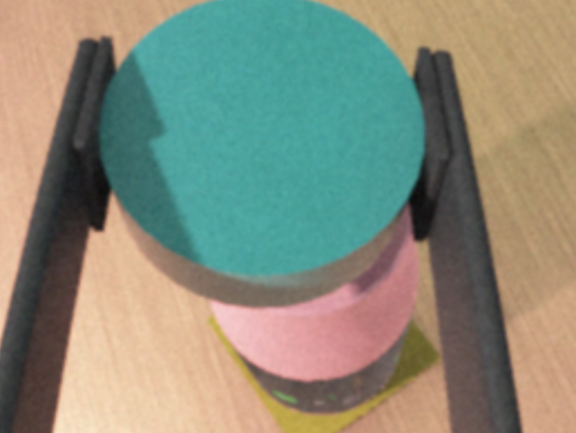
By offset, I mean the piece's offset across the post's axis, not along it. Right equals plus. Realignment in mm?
5.9 mm
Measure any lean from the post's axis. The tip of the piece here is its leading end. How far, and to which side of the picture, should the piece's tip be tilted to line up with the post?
6° to the right
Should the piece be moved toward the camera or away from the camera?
away from the camera
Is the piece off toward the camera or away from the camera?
toward the camera
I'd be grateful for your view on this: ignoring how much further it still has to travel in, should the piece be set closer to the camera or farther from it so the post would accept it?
farther
